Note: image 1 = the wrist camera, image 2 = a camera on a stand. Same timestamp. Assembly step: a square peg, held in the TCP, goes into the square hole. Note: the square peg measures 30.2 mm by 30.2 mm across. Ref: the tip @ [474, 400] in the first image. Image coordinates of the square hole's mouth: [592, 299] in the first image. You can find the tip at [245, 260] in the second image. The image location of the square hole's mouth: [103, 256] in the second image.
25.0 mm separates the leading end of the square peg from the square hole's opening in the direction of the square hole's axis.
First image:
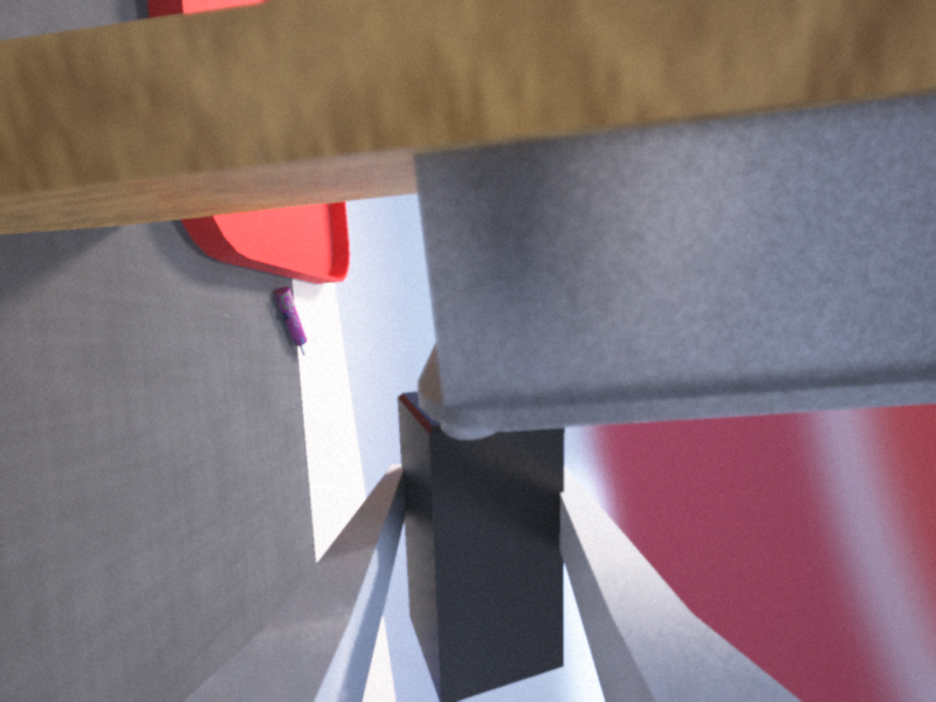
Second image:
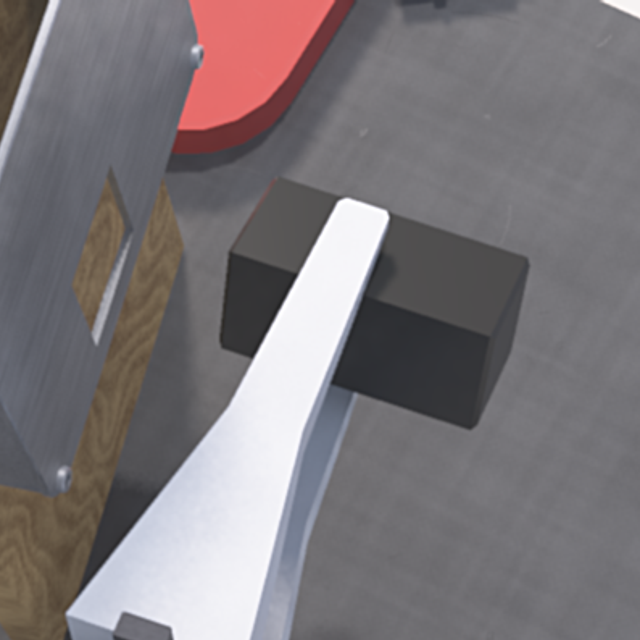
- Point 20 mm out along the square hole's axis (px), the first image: [595, 401]
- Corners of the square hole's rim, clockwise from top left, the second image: [110, 164], [133, 230], [96, 346], [71, 285]
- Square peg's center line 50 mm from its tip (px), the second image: [445, 326]
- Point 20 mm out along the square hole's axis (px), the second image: [189, 272]
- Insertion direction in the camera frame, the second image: [-0.98, -0.19, 0.09]
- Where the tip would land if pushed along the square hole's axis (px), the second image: [142, 241]
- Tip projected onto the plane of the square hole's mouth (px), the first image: [463, 293]
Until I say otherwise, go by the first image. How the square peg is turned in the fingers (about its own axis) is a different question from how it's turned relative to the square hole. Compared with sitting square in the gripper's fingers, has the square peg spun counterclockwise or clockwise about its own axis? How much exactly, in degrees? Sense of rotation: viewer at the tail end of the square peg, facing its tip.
Clockwise, 20 degrees
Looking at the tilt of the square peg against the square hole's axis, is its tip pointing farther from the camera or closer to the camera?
Farther
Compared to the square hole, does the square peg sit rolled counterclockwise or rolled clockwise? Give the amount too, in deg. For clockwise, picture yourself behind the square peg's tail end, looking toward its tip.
Clockwise, 24 degrees
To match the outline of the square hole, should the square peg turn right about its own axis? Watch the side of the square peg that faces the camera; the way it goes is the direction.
No
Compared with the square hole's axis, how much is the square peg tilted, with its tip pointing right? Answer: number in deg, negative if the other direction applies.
4
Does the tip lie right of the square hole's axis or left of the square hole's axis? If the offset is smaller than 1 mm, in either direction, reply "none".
Left
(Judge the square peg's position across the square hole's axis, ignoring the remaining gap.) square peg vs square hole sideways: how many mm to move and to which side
25.2 mm, right
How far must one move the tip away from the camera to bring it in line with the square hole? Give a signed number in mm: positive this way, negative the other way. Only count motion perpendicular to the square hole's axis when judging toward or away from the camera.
-16.8
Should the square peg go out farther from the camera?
No
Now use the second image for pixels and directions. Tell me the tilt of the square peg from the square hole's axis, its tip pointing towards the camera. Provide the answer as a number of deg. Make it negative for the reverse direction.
1
